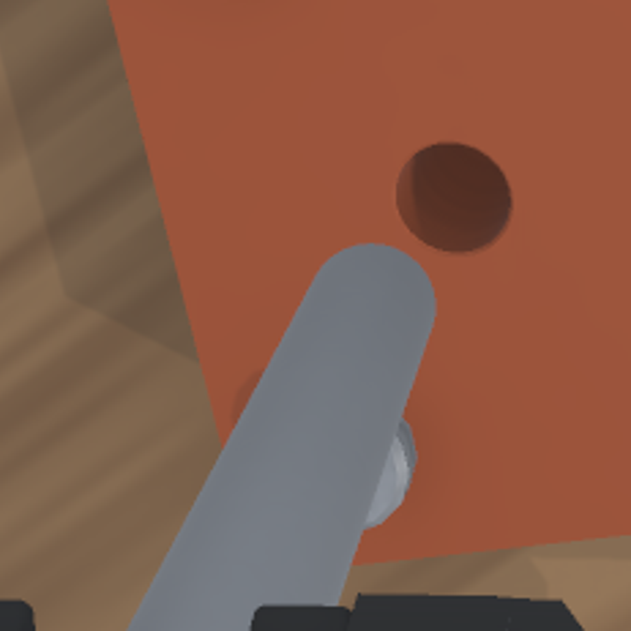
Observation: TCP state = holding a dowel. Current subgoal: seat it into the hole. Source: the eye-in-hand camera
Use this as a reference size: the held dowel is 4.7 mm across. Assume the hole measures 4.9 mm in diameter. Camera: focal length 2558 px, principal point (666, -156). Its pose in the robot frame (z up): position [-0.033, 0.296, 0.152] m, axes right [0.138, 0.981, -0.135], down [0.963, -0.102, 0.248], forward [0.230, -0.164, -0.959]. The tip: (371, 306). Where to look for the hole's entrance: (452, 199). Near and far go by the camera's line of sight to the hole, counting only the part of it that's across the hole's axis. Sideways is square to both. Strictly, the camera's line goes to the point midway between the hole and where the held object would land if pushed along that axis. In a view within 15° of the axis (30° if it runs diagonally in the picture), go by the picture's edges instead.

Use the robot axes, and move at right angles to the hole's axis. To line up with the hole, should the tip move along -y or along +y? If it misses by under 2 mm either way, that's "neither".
neither
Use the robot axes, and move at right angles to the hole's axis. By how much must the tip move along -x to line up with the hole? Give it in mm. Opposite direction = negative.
-1.5
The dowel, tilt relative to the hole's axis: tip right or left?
Left
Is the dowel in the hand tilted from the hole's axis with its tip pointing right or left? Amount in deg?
Left, 2°
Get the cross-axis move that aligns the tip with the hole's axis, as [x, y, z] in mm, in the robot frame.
[1.5, -0.3, 0.0]
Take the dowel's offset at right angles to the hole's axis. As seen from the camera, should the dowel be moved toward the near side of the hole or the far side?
far
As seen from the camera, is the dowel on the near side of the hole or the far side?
near
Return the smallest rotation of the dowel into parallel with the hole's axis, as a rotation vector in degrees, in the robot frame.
[8, 7, 0]
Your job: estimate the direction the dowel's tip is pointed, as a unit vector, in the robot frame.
[0.13, -0.14, -0.98]
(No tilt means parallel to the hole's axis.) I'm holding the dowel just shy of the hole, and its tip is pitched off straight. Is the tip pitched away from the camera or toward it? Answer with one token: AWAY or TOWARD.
AWAY
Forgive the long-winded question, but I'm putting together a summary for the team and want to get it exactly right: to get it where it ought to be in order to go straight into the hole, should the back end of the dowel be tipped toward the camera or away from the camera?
Away
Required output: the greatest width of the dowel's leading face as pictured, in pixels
128 px
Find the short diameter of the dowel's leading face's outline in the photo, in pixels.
123 px
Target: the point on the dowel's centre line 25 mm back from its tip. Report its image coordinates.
(257, 570)
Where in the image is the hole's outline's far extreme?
(425, 245)
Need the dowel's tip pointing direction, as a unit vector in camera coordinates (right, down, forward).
[0.01, -0.10, 0.99]
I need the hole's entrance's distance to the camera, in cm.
10.9 cm
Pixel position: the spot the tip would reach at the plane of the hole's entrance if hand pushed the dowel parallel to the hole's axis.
(453, 165)
